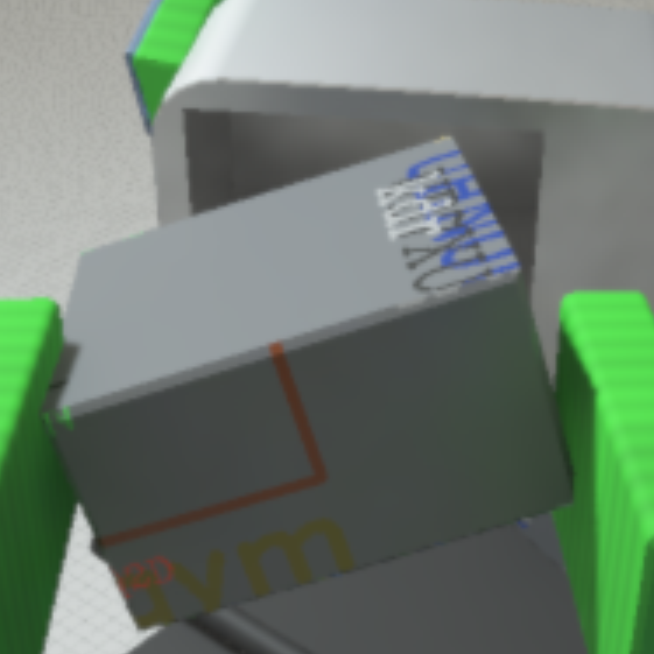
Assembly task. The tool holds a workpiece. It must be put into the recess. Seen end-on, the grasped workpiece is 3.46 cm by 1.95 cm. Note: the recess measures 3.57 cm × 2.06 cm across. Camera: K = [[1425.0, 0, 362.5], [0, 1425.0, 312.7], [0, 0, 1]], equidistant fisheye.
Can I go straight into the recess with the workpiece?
No. Swing the workpiece's rear end 9.3° to the left and 15.8° away from the viewer, pivoting on its leading end. Turn it 16.8° clockwise, as seen from its rear end. Move the workpiece 3.8 mm to the right and 0.6 mm away from the viewer. Then slide it straight in.
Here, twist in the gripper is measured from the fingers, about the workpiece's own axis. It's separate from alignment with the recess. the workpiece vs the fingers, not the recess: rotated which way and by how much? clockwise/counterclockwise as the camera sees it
counterclockwise, 16.8°
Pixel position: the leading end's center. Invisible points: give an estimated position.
(296, 288)
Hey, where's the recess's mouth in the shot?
(360, 208)
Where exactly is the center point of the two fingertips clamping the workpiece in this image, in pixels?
(311, 399)
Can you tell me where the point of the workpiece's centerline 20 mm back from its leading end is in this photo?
(308, 384)
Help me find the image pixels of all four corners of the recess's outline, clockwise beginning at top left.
(182, 108), (544, 132), (530, 305), (195, 279)
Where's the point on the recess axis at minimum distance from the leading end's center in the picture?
(335, 304)
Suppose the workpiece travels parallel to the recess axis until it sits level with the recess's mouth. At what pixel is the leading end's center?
(325, 193)
